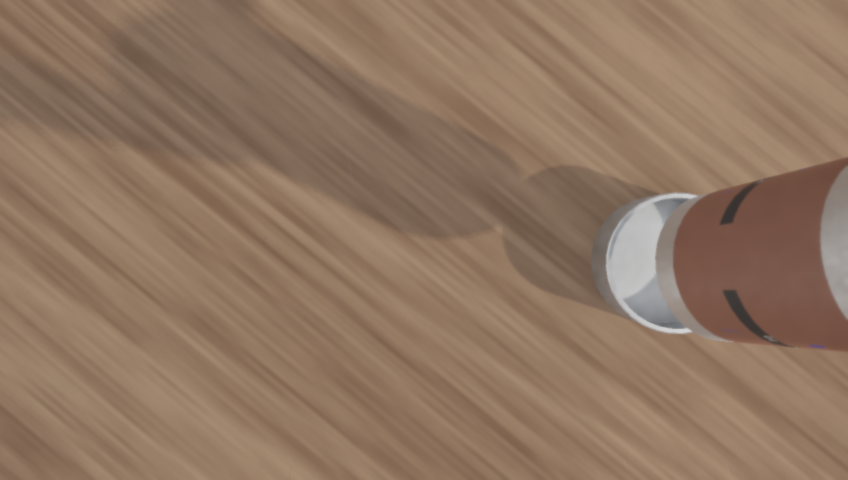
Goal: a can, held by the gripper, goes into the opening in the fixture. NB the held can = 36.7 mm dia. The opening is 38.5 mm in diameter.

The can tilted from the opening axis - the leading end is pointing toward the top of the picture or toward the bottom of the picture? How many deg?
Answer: down, 8°

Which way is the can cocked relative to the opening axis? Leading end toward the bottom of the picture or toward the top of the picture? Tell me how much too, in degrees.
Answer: down, 8°

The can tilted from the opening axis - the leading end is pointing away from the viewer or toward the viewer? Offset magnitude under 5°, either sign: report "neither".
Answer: toward

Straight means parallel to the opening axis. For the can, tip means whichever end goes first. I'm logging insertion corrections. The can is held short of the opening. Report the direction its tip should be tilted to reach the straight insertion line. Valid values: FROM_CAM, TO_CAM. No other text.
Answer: FROM_CAM
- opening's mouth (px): [678, 263]
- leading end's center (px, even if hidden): [712, 266]
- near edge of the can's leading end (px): [657, 258]
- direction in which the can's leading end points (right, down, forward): [-0.25, 0.11, 0.96]
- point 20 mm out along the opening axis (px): [712, 267]
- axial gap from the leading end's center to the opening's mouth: 20.8 mm
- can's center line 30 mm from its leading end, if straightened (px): [788, 275]
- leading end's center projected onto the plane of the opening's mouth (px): [676, 262]
